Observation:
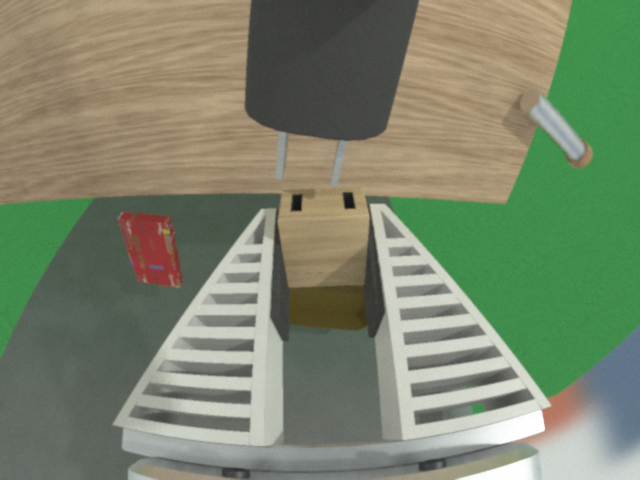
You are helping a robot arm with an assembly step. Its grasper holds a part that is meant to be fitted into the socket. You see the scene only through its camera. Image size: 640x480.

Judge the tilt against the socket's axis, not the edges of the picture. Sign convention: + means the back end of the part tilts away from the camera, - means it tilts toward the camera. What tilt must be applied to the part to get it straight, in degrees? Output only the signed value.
+4
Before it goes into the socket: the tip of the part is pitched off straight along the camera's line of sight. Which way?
Away from the lens
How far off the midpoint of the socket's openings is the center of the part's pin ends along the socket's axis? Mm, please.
6 mm
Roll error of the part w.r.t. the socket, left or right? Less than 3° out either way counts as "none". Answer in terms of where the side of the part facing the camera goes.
left
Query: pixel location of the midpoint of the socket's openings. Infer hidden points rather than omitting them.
(322, 201)
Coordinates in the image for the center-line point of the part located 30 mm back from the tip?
(326, 50)
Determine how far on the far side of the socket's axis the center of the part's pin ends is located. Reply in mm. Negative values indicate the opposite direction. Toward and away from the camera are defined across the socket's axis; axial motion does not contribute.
+1
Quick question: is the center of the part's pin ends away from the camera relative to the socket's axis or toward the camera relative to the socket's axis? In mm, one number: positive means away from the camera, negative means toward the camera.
+1
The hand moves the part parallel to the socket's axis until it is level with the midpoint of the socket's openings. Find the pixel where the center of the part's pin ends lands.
(309, 198)
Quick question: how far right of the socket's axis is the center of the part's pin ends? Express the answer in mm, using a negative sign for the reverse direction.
-3
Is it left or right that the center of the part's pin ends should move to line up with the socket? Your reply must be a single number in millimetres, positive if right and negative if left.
+3
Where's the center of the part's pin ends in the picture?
(307, 177)
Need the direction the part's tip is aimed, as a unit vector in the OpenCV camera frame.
[-0.14, 0.70, 0.69]
